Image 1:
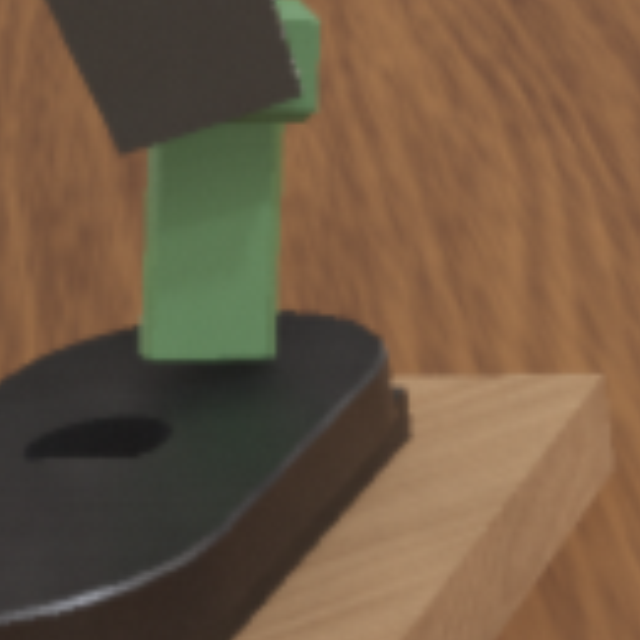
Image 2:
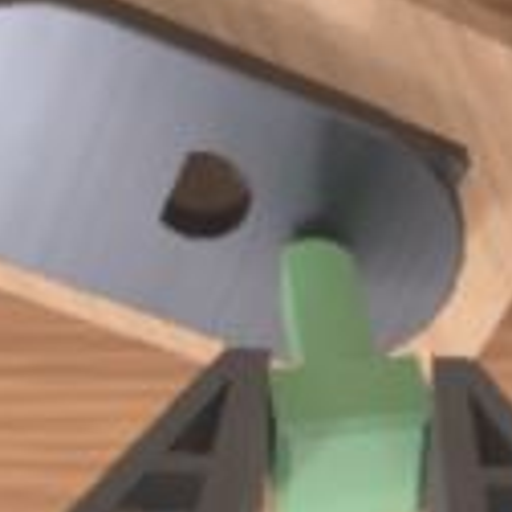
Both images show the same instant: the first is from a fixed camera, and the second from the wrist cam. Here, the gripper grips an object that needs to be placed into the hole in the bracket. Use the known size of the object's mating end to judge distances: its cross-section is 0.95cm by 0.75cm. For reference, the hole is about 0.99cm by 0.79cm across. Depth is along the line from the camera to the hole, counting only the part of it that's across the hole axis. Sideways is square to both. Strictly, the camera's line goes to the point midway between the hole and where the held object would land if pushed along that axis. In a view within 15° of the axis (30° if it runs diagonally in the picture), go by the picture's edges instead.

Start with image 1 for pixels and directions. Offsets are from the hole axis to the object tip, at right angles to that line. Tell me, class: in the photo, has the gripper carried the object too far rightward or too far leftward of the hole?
It has carried it too far rightward.

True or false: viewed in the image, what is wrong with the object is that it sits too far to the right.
True

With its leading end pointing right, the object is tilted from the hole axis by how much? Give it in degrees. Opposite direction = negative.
-9

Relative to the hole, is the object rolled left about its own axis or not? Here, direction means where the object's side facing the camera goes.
no

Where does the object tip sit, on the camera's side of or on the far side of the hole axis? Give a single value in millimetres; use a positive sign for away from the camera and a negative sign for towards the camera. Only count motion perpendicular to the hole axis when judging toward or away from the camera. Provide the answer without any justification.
10.4

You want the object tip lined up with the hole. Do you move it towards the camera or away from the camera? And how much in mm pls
10.4 mm towards

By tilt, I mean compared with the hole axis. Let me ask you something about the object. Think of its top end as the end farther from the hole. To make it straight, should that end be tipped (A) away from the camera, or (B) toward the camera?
B
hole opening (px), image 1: (97, 442)
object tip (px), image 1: (208, 355)
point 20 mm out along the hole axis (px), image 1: (59, 170)
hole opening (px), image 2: (200, 196)
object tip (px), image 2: (308, 275)
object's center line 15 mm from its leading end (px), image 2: (333, 383)
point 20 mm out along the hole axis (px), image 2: (183, 312)
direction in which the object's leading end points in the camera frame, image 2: [-0.18, -0.64, 0.75]
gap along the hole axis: 1.6 mm
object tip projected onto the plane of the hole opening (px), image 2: (309, 266)
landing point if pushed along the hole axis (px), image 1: (210, 375)
